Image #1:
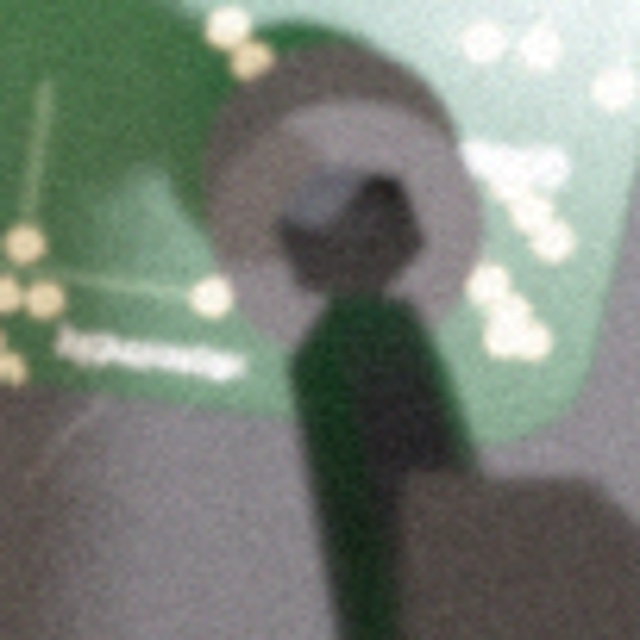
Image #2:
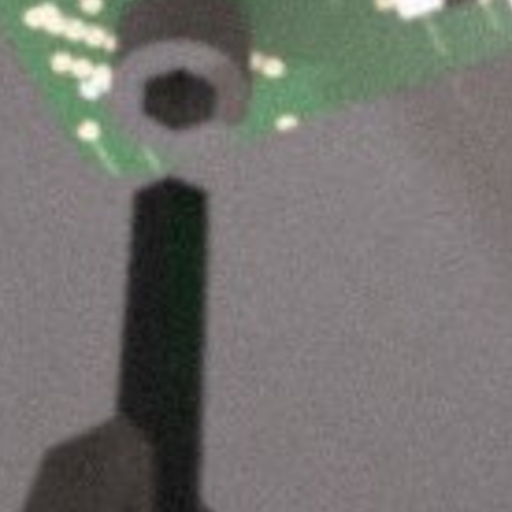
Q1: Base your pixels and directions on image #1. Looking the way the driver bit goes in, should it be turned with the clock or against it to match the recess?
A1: With it
